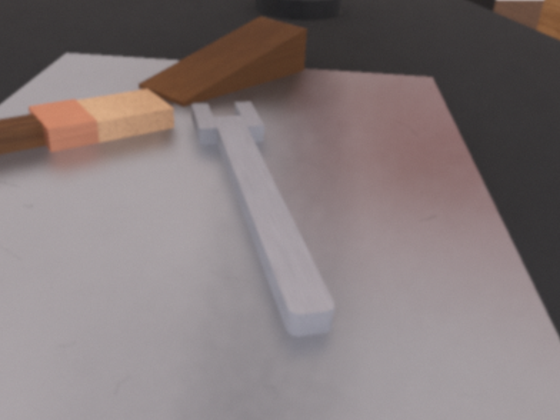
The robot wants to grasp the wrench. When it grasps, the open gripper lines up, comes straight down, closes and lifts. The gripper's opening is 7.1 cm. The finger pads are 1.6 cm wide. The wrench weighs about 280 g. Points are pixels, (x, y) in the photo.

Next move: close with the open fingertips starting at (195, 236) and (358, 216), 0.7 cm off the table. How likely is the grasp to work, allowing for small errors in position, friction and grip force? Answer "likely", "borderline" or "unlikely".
borderline
